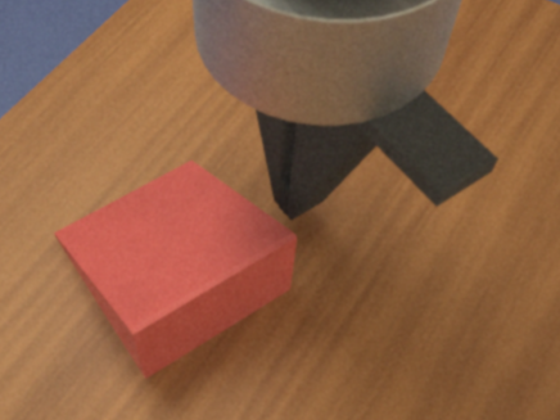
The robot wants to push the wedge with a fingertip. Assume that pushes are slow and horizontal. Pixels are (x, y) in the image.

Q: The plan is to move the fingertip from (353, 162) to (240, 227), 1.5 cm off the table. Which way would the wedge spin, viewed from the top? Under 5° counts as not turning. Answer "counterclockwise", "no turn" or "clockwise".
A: no turn
